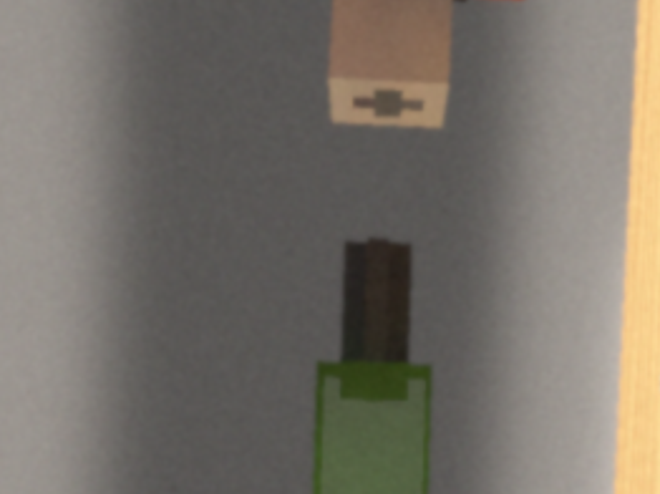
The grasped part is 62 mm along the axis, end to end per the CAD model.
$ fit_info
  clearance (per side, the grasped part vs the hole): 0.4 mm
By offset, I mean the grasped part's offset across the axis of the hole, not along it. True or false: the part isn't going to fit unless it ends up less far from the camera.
False

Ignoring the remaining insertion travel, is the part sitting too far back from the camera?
No.

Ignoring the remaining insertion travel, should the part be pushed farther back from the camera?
Yes.

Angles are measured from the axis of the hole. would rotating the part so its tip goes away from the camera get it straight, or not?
yes
